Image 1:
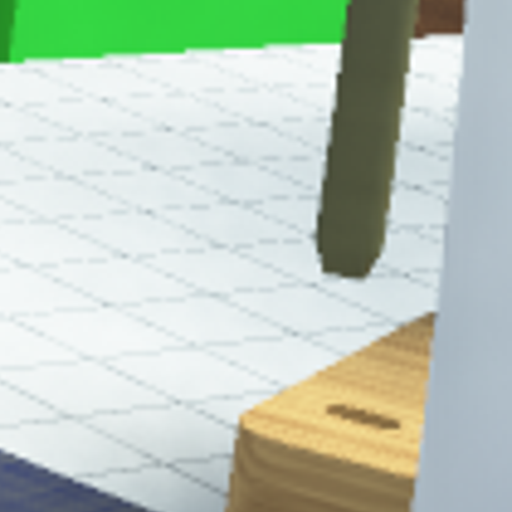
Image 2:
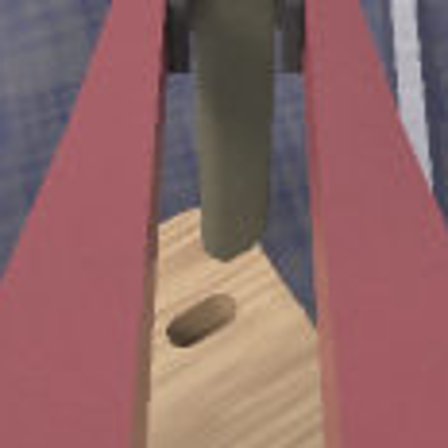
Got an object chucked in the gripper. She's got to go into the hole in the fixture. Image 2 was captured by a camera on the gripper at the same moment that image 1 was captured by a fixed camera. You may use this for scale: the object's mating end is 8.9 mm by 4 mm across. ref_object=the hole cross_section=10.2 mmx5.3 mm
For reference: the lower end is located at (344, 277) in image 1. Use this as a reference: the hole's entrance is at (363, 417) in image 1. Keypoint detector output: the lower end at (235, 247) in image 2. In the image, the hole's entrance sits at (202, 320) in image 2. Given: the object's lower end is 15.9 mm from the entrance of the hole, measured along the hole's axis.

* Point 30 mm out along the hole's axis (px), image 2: (156, 192)
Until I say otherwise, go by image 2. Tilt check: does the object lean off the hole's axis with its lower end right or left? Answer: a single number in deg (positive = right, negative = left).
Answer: -6.9
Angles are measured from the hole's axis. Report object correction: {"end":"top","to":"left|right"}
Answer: {"end":"top","to":"left"}
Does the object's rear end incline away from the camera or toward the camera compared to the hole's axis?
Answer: Toward
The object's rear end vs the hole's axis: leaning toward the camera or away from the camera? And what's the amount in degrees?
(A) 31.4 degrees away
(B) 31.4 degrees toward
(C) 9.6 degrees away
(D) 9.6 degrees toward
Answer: D
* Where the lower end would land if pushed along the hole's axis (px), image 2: (255, 312)
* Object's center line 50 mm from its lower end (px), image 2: (235, 23)
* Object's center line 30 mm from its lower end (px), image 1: (378, 37)
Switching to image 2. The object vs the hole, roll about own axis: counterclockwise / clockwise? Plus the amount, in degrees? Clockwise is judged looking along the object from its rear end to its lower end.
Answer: Counterclockwise, 0.8 degrees
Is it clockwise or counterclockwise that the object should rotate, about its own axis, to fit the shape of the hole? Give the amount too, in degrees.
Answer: Clockwise, 0.8 degrees
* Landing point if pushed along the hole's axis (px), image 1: (325, 398)
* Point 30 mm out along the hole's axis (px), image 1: (399, 184)
